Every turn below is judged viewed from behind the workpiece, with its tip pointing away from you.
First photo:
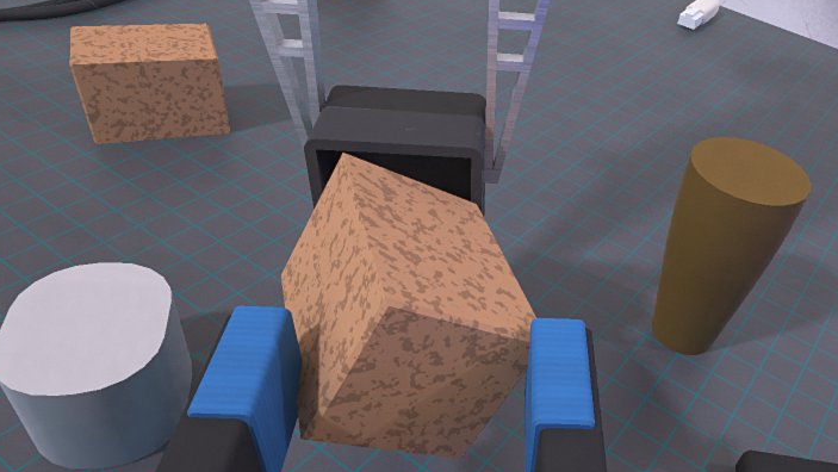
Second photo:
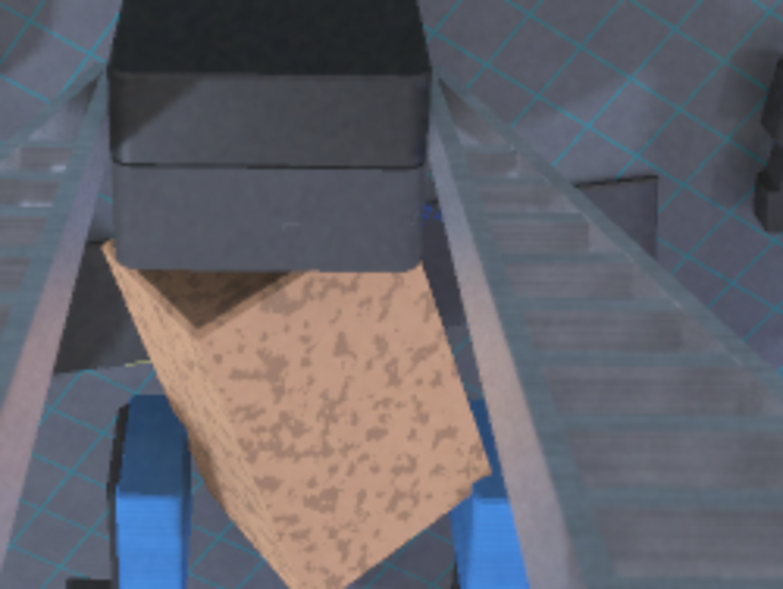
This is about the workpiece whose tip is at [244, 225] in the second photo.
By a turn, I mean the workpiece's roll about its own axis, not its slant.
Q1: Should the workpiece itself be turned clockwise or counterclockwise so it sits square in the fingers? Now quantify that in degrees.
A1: counterclockwise, 30°
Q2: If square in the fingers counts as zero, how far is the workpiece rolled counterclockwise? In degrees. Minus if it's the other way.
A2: -30
